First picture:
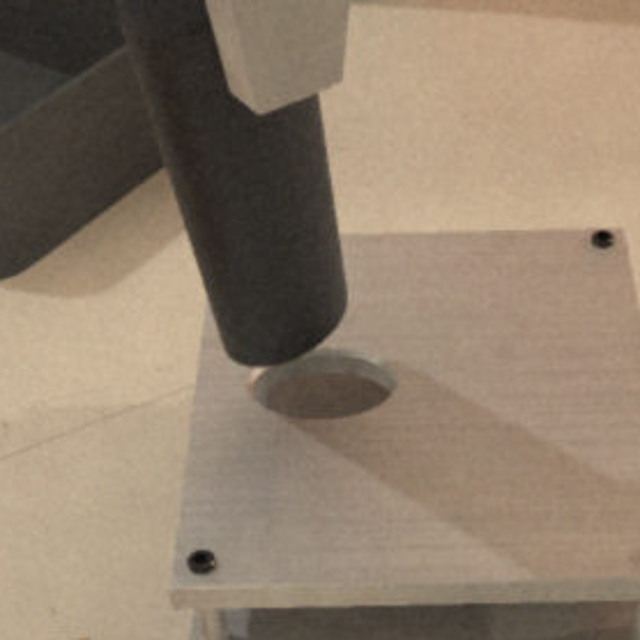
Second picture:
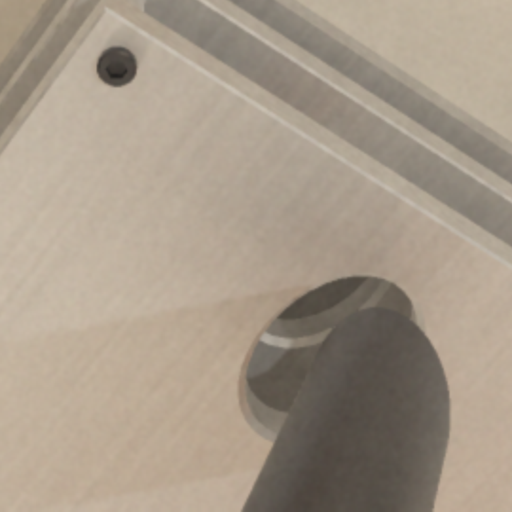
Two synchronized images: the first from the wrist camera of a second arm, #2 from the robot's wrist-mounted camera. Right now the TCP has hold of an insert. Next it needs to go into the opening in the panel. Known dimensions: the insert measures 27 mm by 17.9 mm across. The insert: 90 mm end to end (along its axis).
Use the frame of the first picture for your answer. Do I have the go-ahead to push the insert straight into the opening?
Not yet. Swing the insert's back end 3.5° to the right and 19.7° further from the camera, pivoting on its tip. Twist it 35.0° clockwise, as seen from its back end. Move the insert 6 mm to the right and 2 mm nearer to the camera. Then push it straight in.
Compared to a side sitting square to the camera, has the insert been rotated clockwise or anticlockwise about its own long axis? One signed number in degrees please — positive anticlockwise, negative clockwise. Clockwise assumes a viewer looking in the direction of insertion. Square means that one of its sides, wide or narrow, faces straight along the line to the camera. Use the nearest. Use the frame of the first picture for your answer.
23.4
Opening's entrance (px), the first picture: (322, 382)
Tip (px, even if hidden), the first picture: (286, 321)
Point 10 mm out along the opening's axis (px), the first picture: (319, 344)
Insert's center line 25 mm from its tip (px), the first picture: (269, 247)
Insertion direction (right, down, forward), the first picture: [0.02, 0.67, 0.75]
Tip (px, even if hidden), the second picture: (379, 407)
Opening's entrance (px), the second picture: (330, 362)
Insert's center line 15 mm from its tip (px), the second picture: (359, 465)
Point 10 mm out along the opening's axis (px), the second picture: (336, 411)
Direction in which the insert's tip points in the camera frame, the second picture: [0.26, -0.12, 0.96]
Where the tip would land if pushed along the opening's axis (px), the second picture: (366, 336)
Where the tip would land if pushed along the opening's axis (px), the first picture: (292, 378)
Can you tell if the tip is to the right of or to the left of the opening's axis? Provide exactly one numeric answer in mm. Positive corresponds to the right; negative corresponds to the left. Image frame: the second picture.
5
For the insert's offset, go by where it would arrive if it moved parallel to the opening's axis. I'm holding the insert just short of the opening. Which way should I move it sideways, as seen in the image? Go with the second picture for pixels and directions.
Left.
